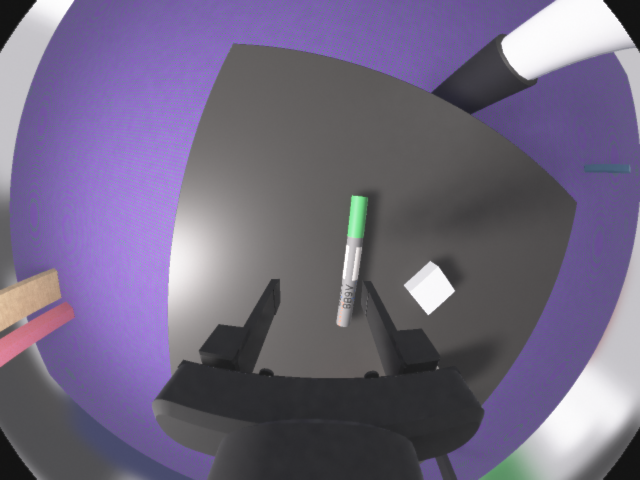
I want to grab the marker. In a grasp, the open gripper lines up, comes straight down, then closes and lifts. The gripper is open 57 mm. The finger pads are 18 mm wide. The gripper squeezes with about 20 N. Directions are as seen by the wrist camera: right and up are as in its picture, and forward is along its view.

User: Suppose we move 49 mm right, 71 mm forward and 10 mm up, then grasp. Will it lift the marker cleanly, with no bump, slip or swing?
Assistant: No

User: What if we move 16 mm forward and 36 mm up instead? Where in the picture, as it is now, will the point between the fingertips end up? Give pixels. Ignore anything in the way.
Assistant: (320, 240)

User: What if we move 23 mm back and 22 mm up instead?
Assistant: (321, 263)
